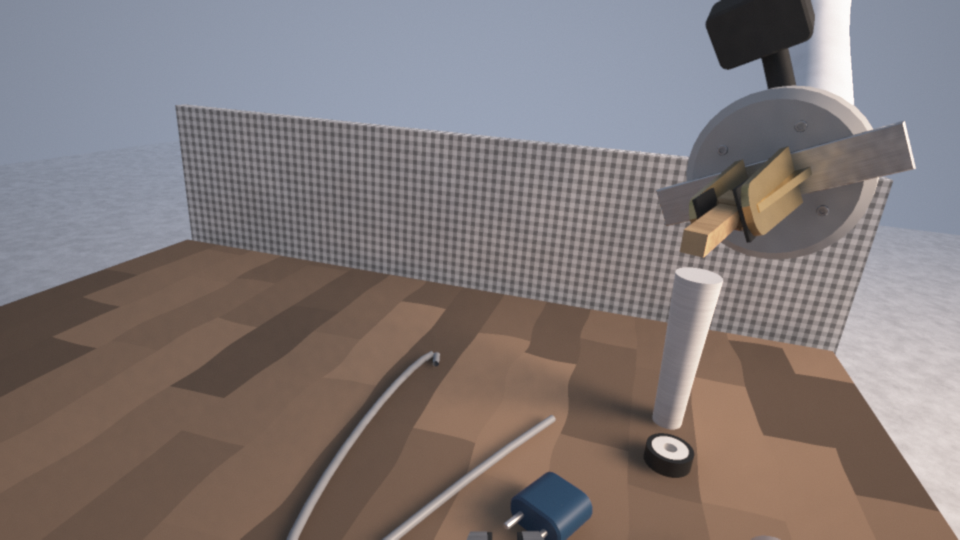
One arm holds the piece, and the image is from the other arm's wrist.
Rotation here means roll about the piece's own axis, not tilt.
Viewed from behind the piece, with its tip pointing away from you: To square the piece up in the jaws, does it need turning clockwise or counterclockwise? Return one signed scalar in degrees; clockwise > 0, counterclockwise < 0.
26
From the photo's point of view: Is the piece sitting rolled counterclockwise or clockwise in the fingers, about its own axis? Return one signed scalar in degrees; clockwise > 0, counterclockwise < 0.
26
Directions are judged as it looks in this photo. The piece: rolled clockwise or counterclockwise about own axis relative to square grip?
clockwise
